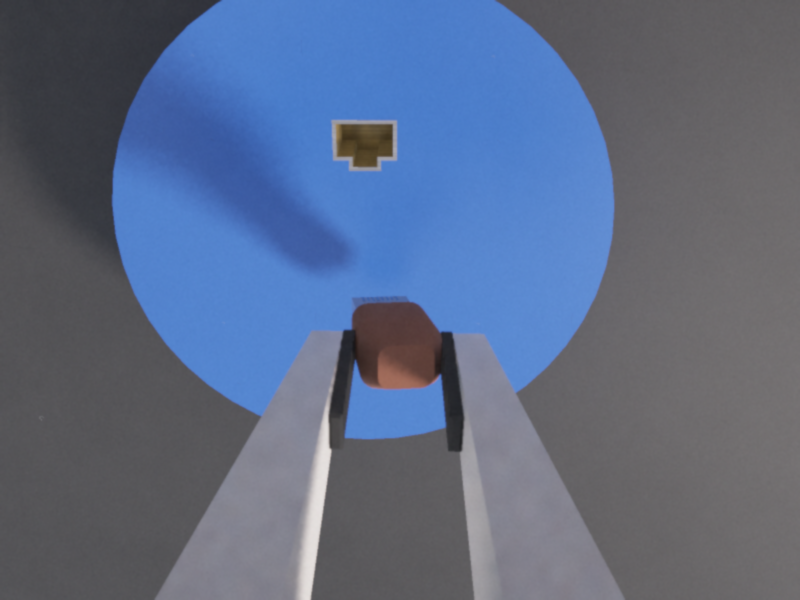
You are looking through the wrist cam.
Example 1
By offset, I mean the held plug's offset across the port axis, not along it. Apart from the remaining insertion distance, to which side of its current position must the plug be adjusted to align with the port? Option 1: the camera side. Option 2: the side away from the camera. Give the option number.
1

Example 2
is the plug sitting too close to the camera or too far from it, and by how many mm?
too far from the camera, 33 mm

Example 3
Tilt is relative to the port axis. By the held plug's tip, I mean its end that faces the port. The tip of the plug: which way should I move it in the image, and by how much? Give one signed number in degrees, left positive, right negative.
-7°

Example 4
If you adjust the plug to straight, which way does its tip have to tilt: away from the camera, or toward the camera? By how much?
Toward the camera, 13 degrees

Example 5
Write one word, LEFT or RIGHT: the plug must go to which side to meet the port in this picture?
LEFT

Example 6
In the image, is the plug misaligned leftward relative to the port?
No

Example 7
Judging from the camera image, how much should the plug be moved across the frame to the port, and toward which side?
7 mm toward the left
